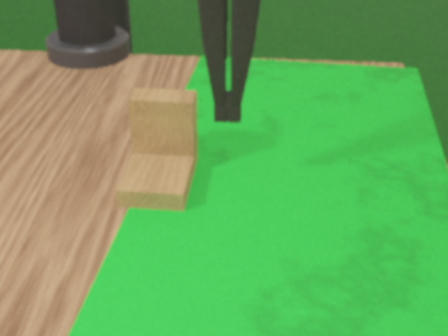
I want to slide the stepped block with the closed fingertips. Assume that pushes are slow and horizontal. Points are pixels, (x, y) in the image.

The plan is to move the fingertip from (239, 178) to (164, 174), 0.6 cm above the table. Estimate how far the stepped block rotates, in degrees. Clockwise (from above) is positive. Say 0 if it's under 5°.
27
